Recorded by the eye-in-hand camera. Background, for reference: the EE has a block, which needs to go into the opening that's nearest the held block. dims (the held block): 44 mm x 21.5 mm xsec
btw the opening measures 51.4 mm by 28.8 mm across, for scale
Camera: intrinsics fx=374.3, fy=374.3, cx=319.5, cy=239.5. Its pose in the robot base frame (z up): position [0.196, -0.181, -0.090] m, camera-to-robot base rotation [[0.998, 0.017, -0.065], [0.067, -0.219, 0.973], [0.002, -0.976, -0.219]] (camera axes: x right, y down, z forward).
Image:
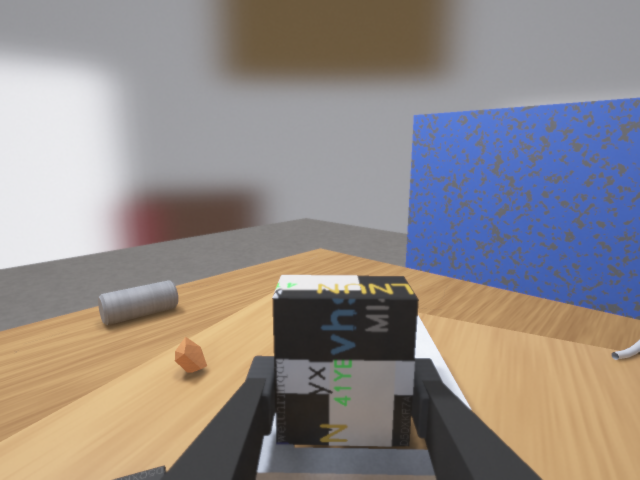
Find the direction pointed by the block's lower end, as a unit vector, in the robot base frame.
[0.00, 0.00, -1.00]
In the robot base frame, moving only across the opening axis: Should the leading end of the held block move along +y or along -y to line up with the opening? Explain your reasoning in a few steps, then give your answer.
Move right ≈ 9.0 mm, along [1.00, -0.04, 0.00]
Move farther from the camera ≈ 5.4 mm, along [0.04, 1.00, 0.00]
y: 9.0 × -0.04 + 5.4 × 1.0 = 5.0 mm
Answer: +y
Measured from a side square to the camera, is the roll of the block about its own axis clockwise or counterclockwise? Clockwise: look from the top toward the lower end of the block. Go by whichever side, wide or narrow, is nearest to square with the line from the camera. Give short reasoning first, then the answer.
Across its lower end, its midline runs from (281, 423) to (401, 425)
Square to the camera, that would run from (282, 421) to (402, 427)
So it's rolled about 3° counterclockwise
Answer: counterclockwise
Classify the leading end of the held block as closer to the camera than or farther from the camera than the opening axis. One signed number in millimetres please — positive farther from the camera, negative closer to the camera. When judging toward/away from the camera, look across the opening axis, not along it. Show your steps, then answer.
Lower end at (341, 424), opening at (366, 419)
Gap along the axis ≈ 1.5 mm
Pushed straight in, it lands at (341, 427)
Its miss has a component of 10.3 px closer to the camera
Scale that way ≈ 1.9 px/mm
Offset = 10.3 / 1.9 = 5.4 mm
Answer: -5.4
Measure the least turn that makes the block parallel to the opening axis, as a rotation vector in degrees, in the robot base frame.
[0, 0, 0]
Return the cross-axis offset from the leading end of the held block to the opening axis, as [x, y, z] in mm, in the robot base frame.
[9.2, 5.1, 0.0]
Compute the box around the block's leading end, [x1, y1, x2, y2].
[277, 404, 407, 446]
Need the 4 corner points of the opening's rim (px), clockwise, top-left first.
(300, 394), (426, 395), (448, 450), (293, 447)
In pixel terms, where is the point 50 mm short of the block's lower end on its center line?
(343, 292)
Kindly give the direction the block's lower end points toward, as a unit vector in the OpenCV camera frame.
[0.00, 0.98, 0.22]
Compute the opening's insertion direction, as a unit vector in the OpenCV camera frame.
[0.00, 0.98, 0.22]
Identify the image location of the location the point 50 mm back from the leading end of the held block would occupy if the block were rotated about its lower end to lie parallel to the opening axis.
(343, 292)
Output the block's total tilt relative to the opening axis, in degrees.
0 deg
